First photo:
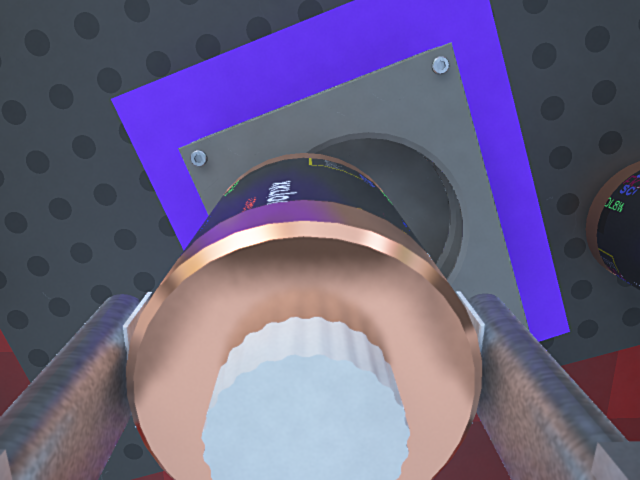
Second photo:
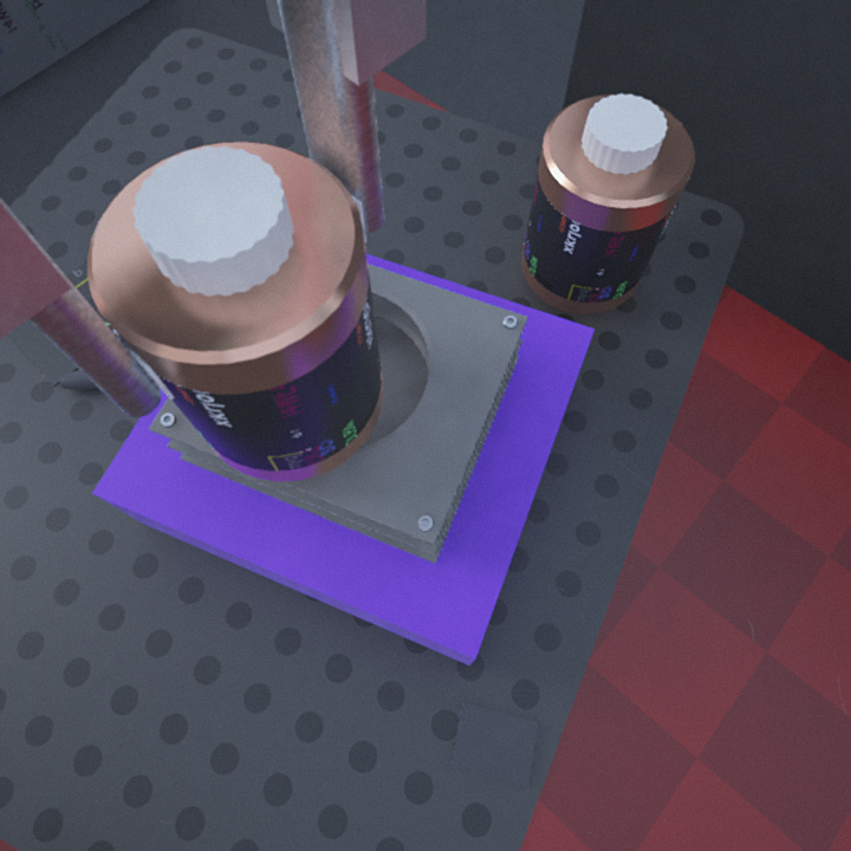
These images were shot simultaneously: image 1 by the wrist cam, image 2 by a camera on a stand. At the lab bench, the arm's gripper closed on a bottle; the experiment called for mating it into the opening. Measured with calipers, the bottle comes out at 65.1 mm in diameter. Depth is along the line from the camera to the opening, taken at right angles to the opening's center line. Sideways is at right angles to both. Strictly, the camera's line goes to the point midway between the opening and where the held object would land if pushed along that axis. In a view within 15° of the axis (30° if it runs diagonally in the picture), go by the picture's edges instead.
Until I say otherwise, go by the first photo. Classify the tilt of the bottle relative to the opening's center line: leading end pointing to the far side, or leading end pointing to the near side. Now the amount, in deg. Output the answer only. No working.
1° to the near side
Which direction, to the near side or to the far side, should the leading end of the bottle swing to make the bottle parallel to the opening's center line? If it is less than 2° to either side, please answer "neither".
neither
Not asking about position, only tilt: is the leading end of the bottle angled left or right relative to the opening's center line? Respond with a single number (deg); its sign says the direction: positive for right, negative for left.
-1
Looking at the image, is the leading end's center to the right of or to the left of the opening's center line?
Left
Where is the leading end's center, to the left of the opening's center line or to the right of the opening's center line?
Left
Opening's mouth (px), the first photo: [366, 237]
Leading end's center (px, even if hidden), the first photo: [305, 247]
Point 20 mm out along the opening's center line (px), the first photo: [372, 256]
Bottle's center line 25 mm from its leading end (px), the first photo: [305, 275]
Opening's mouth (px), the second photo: [336, 364]
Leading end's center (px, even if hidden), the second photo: [292, 396]
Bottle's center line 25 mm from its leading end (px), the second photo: [277, 361]
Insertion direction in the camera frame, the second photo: [0.02, 0.39, 0.92]
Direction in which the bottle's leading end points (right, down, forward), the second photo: [0.00, 0.40, 0.92]
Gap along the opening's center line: 7.3 mm
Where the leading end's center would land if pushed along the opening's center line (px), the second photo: [296, 404]
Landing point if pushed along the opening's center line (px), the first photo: [305, 241]
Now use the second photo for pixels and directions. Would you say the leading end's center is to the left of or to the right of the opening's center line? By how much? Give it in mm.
19.2 mm left
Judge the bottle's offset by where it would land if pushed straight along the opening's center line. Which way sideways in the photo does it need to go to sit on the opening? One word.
right
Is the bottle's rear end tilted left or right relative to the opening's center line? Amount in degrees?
1° right
